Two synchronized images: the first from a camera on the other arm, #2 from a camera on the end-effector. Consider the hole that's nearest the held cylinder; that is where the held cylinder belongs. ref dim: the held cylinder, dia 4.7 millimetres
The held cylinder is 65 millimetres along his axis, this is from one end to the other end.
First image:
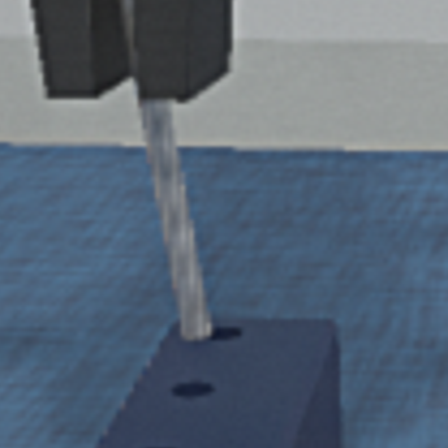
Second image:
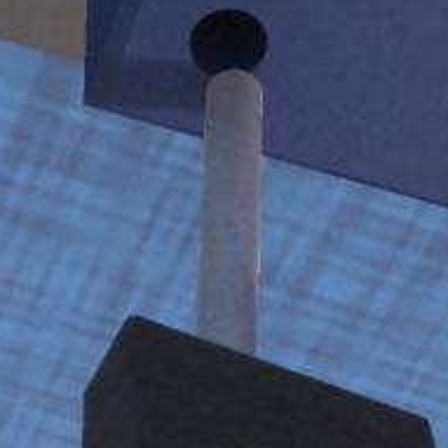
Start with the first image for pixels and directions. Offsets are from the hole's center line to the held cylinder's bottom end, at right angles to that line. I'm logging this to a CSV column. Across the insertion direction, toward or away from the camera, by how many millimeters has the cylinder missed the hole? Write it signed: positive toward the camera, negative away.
1

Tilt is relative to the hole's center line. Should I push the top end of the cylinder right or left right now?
Right

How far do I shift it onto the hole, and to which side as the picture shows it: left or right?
4 mm to the right

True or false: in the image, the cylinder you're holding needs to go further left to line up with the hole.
False

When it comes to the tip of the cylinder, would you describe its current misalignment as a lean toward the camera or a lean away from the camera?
Toward

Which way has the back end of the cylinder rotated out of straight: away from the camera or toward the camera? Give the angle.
Away from the camera, 3°
